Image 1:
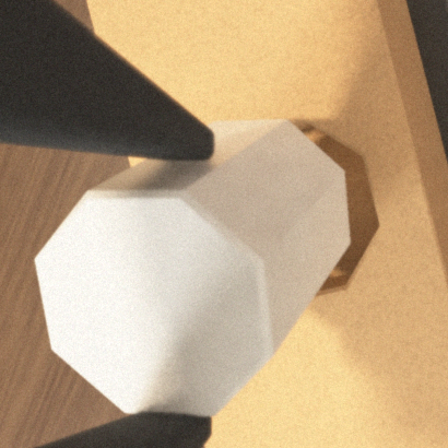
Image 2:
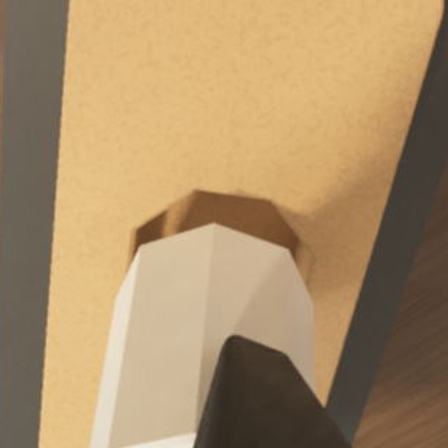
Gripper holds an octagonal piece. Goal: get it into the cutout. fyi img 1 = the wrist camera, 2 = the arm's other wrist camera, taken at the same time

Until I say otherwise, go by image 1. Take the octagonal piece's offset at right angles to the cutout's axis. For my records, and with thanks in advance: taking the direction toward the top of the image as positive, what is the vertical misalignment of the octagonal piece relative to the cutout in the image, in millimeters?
+2.6 mm
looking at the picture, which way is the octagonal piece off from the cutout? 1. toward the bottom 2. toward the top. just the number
2
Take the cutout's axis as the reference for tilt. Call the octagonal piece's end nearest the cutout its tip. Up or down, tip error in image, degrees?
Up 12°
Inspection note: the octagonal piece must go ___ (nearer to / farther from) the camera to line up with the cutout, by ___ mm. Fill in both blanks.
Nearer to, 0.8 mm
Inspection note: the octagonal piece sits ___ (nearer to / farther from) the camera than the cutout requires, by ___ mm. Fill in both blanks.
Farther from, 0.8 mm
